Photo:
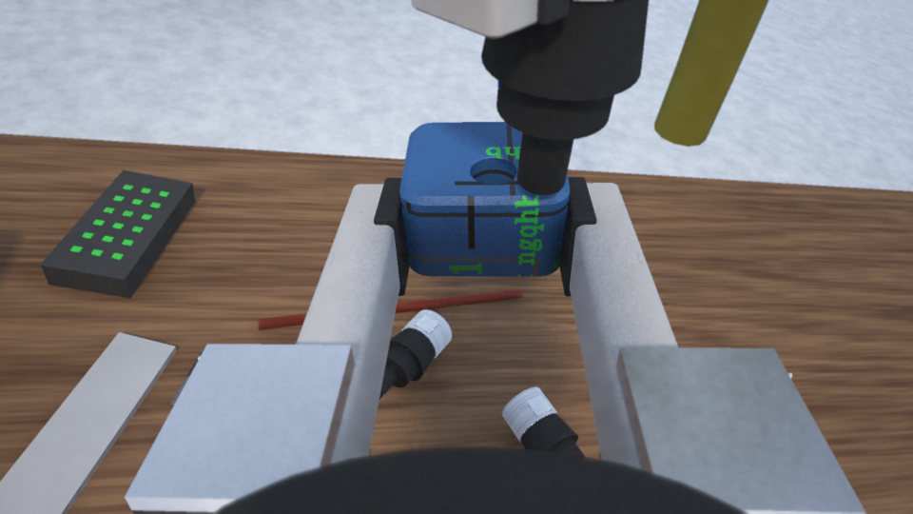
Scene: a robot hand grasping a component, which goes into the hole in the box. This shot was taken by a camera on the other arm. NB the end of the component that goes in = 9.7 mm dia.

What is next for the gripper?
Tilt the component's tail end 4° left, pivoting on its tip. Shift the component 10 mm left and 8 mm farther from the camera. Then guide it straight in.

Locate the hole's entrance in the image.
(493, 170)

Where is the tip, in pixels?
(540, 180)

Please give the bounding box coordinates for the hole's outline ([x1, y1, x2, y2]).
[470, 157, 516, 183]

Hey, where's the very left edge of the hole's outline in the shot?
(470, 169)

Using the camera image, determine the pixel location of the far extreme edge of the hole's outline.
(494, 157)

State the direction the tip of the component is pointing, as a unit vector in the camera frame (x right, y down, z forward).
[-0.03, 0.70, 0.71]

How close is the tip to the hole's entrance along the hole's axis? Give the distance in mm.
3 mm

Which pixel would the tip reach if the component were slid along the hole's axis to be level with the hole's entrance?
(539, 193)

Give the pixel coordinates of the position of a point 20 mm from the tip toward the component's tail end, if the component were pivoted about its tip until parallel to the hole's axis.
(548, 88)
